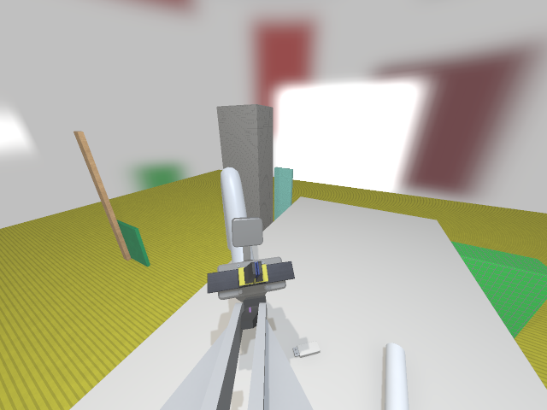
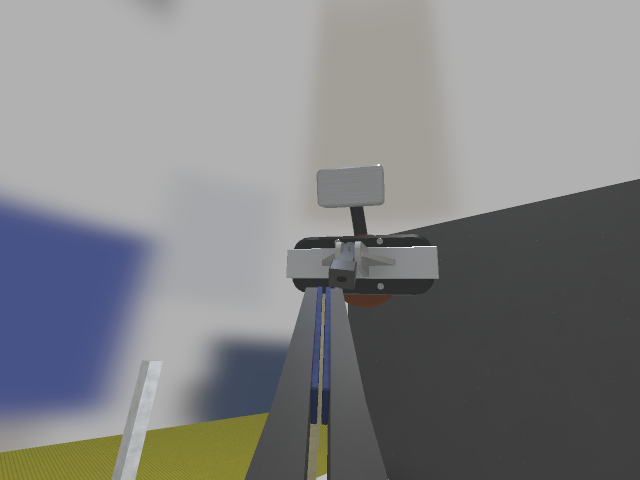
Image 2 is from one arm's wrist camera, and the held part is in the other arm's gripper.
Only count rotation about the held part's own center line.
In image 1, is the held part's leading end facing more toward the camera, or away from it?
Away
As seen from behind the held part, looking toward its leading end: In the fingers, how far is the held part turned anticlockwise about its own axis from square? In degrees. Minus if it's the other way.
7
